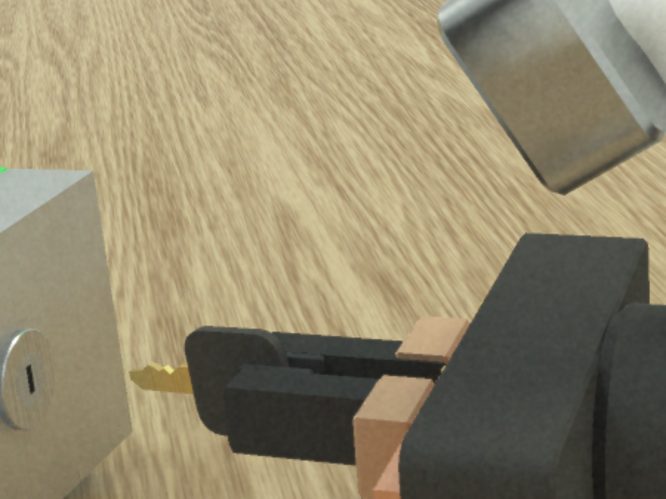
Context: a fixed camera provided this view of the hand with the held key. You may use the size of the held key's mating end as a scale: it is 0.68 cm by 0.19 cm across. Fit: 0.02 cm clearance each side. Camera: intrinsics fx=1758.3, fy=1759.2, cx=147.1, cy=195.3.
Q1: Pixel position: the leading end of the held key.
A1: [131, 373]

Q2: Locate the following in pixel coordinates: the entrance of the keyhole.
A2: [30, 379]

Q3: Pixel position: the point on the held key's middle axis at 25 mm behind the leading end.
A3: [218, 381]

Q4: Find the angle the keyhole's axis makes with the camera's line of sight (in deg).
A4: 58 degrees

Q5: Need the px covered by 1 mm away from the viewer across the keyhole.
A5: 2.2

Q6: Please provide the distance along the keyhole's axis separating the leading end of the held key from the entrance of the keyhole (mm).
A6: 23.0 mm

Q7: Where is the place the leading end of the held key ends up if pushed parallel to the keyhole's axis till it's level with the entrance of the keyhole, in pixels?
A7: [48, 366]

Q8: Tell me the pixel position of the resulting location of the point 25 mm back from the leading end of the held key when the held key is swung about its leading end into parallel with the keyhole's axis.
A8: [227, 382]

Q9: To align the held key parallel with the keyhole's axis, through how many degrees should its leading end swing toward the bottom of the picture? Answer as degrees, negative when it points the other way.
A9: 0

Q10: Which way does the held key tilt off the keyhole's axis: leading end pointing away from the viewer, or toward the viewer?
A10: Away

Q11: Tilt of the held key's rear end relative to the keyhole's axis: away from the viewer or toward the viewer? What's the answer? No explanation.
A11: Toward

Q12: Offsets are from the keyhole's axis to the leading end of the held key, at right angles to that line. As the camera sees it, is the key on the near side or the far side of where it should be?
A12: the far side

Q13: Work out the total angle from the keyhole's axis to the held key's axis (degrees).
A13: 10 degrees
